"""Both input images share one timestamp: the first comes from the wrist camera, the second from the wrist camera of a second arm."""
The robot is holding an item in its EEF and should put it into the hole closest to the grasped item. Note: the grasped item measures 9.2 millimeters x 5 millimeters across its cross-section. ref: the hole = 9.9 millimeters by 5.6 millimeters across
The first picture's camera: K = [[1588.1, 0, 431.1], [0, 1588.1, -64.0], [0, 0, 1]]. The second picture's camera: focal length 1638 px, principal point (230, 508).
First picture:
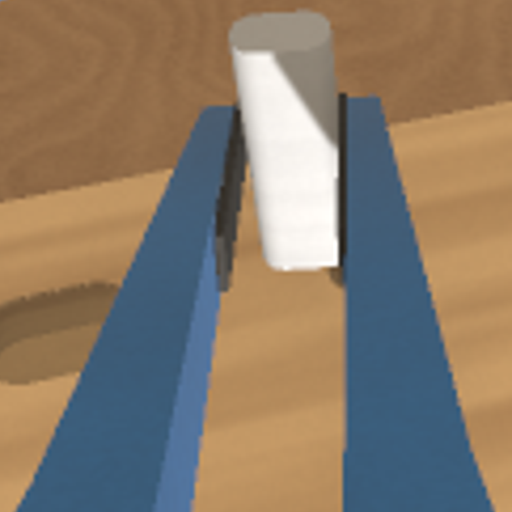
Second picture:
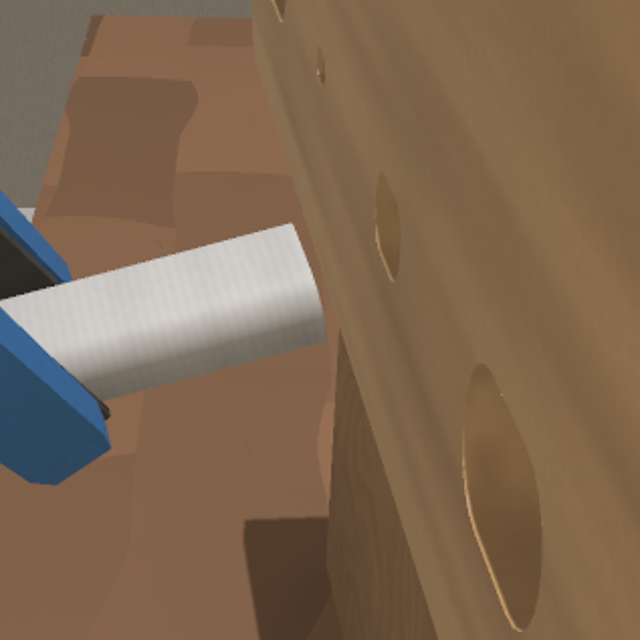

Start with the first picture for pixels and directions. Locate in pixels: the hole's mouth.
(372, 263)
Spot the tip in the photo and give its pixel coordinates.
(306, 248)
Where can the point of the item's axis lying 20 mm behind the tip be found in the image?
(290, 120)
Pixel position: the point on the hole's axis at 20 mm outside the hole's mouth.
(387, 175)
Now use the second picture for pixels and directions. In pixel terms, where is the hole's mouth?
(387, 226)
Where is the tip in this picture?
(308, 281)
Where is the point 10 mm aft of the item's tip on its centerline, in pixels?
(155, 322)
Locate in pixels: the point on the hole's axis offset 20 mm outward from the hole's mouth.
(88, 232)
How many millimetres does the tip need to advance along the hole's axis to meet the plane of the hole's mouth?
6.2 mm
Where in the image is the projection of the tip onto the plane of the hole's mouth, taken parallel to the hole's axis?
(406, 279)
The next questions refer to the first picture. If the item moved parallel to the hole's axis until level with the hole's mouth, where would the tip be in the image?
(304, 274)
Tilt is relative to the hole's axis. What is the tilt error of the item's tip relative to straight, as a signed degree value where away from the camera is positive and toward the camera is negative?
-10.7°
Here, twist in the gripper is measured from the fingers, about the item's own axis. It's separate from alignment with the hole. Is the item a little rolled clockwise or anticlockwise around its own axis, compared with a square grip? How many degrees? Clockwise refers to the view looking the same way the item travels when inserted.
0.0 deg
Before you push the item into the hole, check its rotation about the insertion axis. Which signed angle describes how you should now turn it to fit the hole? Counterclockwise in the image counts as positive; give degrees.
+12.8°
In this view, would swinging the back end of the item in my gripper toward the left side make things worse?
Yes
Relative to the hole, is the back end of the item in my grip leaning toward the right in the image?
No
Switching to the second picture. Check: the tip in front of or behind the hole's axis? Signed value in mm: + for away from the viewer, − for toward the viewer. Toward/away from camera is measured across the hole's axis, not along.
-6.6
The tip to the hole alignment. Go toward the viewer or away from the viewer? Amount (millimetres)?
6.6 mm away
